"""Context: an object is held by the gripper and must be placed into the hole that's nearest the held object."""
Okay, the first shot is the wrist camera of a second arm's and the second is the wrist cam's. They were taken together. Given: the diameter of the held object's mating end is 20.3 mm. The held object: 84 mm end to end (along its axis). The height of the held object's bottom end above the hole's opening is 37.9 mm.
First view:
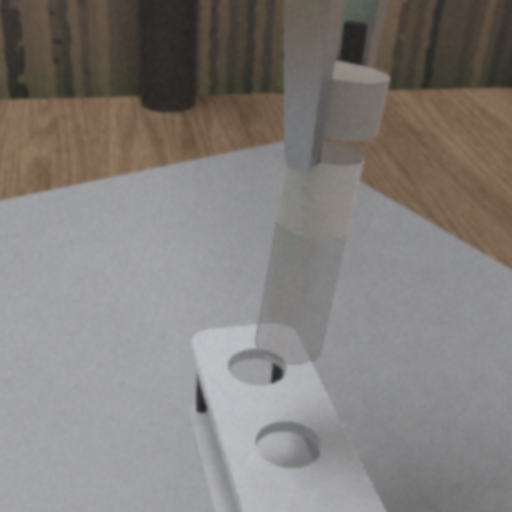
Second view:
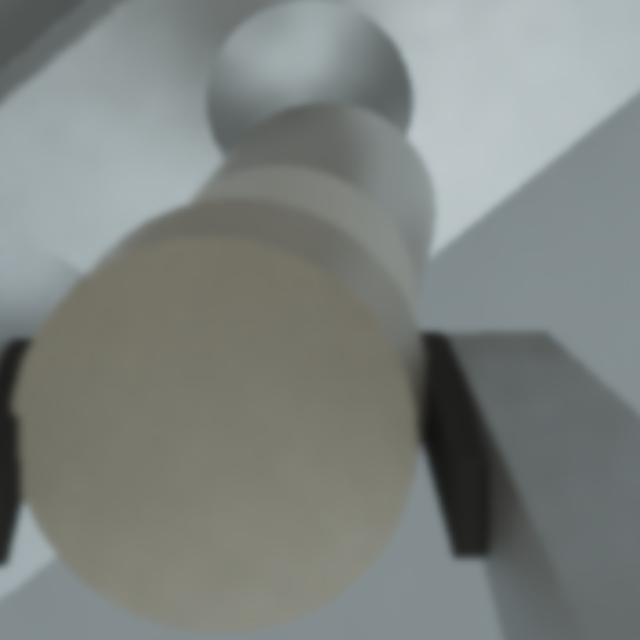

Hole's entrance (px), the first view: (288, 443)
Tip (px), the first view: (287, 348)
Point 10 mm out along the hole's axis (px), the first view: (291, 421)
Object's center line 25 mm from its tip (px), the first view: (301, 275)
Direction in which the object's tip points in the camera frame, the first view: [-0.11, 0.88, 0.47]
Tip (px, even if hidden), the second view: (326, 209)
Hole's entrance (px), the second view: (309, 102)
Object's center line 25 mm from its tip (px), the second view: (301, 259)
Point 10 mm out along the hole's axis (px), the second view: (313, 118)
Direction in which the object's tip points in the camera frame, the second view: [0.13, -0.13, 0.98]
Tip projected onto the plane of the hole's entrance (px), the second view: (310, 137)
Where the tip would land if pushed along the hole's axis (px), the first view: (277, 440)
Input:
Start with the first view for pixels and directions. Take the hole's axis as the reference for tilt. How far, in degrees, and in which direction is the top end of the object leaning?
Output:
5° to the right
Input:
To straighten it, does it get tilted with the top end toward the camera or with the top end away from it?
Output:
Top toward
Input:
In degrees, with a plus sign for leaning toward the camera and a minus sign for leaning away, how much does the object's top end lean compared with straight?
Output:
-6°
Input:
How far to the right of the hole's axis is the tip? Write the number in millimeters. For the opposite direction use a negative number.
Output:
-3.6
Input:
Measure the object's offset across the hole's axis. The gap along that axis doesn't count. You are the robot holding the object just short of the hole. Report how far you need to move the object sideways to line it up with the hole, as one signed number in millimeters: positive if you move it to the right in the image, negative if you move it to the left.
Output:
+3.6 mm
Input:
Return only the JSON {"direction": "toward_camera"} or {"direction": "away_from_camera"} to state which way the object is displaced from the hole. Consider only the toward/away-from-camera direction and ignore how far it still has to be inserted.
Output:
{"direction": "away_from_camera"}
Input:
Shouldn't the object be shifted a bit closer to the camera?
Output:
Yes
